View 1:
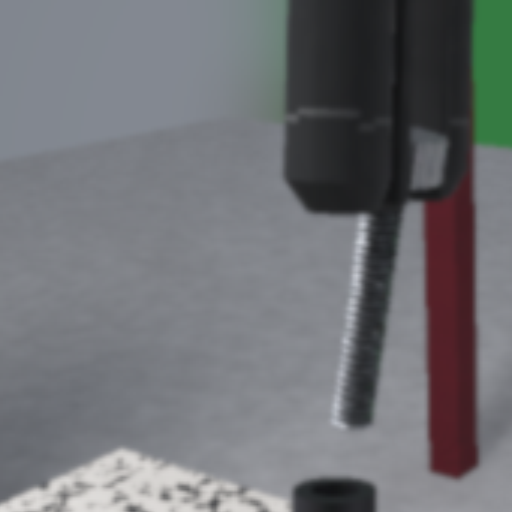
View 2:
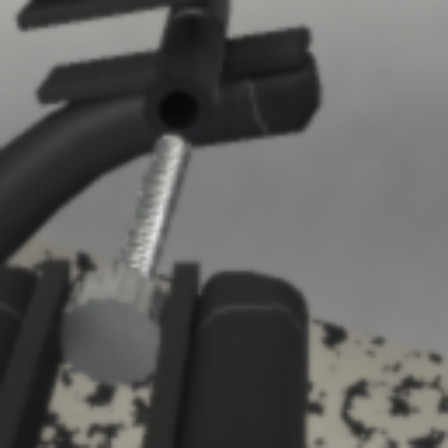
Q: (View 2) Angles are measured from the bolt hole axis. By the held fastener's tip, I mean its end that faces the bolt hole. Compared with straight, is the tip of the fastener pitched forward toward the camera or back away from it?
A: The tip is pitched forward toward the camera.
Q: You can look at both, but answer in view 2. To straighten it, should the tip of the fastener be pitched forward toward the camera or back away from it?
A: The tip should be pitched back away from the camera.
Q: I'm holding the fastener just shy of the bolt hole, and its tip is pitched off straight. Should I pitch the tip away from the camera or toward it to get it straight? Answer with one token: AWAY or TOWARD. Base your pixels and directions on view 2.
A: AWAY
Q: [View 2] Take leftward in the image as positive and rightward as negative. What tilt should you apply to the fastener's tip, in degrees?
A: 4°
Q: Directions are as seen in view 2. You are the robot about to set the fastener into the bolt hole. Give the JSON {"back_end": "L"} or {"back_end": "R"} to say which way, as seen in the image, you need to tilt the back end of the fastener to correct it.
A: {"back_end": "R"}
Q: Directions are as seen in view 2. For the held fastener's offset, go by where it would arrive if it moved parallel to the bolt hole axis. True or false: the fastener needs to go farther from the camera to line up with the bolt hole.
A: False
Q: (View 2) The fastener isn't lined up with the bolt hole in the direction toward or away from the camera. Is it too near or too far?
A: Too far
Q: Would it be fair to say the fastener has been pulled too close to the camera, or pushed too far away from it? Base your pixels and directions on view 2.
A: pushed
